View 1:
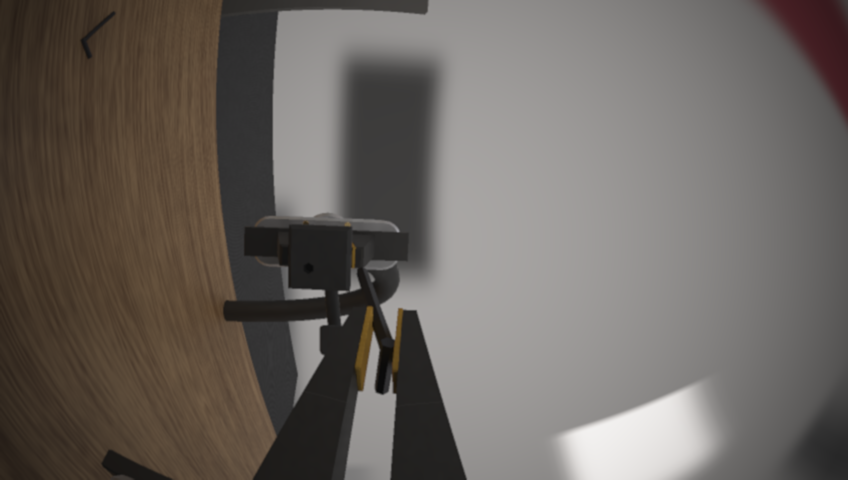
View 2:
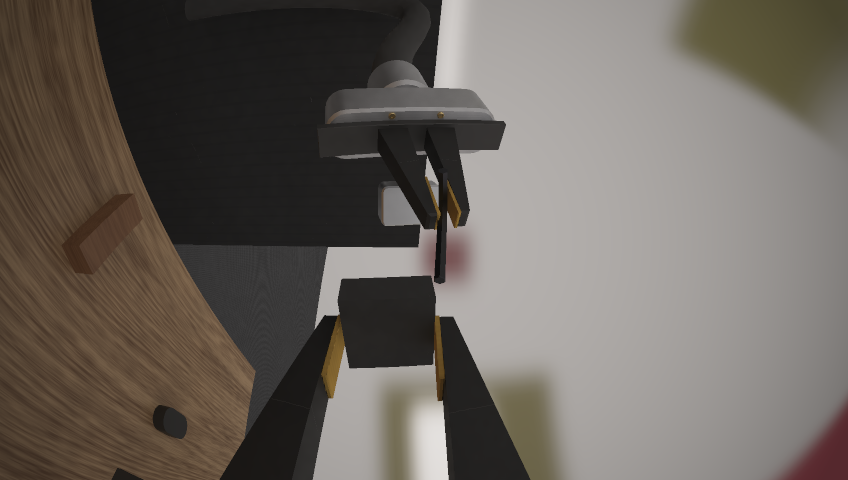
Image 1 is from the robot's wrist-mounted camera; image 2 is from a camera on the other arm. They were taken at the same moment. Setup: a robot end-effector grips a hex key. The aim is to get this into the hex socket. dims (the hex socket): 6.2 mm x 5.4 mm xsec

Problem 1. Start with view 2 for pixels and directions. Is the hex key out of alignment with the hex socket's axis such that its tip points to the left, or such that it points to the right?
Left
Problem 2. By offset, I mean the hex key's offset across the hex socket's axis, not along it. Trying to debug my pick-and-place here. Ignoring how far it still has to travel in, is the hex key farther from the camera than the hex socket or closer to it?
Farther
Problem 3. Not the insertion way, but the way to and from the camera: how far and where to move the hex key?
4 mm closer to the camera
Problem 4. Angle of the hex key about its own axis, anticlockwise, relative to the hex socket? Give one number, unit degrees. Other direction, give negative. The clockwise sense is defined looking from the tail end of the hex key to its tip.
-3
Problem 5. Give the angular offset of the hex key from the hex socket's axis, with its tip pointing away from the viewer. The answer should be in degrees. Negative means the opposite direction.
17
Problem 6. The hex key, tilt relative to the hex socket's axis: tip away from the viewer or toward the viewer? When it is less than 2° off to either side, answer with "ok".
Away
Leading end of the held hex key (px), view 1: (361, 271)
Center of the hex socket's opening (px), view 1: (308, 268)
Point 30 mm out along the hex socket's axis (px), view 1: (297, 278)
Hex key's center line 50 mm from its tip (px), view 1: (382, 334)
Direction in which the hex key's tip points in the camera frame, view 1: [-0.31, -0.37, 0.88]
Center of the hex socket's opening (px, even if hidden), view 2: (374, 299)
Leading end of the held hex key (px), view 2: (439, 280)
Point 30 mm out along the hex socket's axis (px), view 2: (375, 262)
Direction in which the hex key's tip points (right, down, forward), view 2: [-0.07, 0.69, -0.72]
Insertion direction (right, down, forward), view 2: [0.10, 0.44, -0.89]
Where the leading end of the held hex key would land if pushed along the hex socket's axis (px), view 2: (444, 300)
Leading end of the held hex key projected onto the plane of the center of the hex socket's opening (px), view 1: (361, 267)
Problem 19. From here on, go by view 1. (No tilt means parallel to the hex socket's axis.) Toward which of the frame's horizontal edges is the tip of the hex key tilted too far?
Toward the top edge
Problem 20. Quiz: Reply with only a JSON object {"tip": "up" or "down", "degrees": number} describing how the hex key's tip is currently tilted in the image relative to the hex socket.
{"tip": "up", "degrees": 18}
